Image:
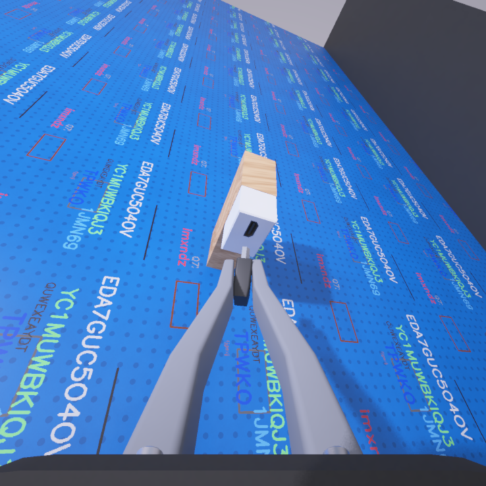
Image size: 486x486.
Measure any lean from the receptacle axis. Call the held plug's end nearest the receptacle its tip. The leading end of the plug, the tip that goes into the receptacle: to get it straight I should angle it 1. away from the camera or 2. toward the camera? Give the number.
1
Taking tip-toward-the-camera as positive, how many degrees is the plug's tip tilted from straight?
7 degrees
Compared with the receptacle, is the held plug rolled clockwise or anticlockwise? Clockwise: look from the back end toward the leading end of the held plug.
anticlockwise
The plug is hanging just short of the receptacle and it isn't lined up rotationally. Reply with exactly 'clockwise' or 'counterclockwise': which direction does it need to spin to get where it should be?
clockwise
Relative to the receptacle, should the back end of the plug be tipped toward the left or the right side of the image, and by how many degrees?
Toward the right side, 3 degrees
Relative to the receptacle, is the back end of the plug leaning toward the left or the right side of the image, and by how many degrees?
Toward the left side, 3 degrees
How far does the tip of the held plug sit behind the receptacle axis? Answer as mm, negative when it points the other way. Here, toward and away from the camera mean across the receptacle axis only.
+3
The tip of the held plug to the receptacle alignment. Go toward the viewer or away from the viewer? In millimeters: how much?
3 mm toward
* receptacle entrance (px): [251, 229]
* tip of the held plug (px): [246, 252]
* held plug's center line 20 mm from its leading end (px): [242, 281]
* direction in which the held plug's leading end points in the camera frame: [0.11, -0.82, 0.56]
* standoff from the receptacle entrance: 17 mm
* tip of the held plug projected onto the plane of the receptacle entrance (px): [247, 232]
